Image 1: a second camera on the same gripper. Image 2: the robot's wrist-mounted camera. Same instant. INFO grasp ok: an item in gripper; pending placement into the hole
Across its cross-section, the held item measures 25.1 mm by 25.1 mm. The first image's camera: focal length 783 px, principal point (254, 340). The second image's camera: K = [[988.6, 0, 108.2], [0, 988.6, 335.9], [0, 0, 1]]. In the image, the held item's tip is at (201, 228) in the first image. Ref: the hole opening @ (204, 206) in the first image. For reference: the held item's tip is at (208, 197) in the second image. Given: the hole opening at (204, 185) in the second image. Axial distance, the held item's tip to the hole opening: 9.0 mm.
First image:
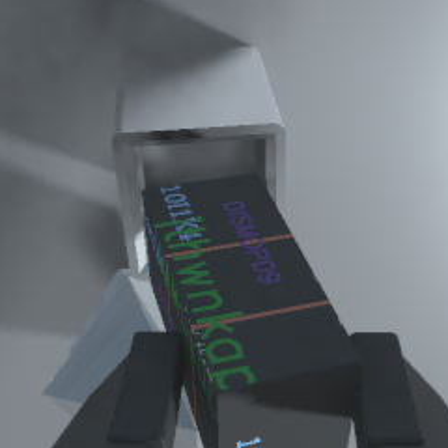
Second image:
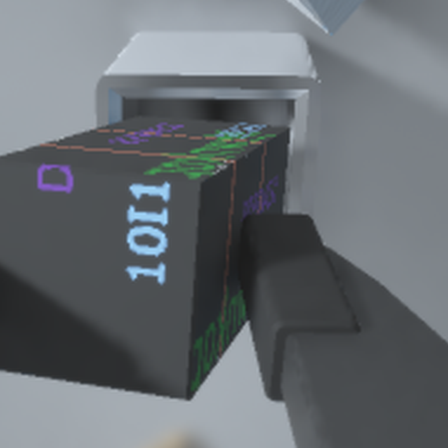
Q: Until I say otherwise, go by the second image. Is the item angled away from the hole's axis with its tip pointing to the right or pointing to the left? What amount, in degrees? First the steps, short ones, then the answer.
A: Tip at (208, 197)
50 mm back along its center line: (114, 263)
If it were straight, that would be at (191, 316)
The difference has a component of 84.7 px to the left
At about 8.28 px/mm, that's 84.7 / 8.28 = 10.2 mm
Its tail end leans asin(10.2 / 50) = 12° that way, so its tip points to the right
So: 12° right

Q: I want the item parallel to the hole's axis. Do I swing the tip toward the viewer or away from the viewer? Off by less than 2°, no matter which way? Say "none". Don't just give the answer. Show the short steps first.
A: Tip at (208, 197)
50 mm back along its center line: (114, 263)
If it were straight, that would be at (191, 316)
The difference has a component of 36.8 px toward the viewer
At about 7.68 px/mm, that's 36.8 / 7.68 = 4.8 mm
Its tail end leans asin(4.8 / 50) = 6° that way, so its tip points away from the viewer
So: Toward
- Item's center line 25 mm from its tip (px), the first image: (232, 299)
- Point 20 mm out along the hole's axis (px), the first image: (208, 251)
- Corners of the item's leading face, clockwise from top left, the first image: (143, 189), (255, 173), (252, 262), (151, 279)
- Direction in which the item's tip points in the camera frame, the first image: [-0.29, -0.67, 0.68]
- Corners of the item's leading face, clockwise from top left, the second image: (142, 118), (288, 129), (274, 276), (135, 260)
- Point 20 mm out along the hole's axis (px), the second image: (199, 220)
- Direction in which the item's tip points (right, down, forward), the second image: [0.32, -0.28, 0.90]
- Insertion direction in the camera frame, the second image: [0.13, -0.41, 0.90]
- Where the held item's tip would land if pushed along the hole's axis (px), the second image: (210, 183)
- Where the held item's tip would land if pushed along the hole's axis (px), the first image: (199, 208)

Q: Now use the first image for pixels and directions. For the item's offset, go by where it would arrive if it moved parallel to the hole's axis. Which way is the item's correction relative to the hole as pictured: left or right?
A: Right

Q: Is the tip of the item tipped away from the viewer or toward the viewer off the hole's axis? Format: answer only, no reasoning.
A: Toward

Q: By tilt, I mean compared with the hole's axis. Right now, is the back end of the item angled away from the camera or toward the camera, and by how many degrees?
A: Away from the camera, 7 degrees
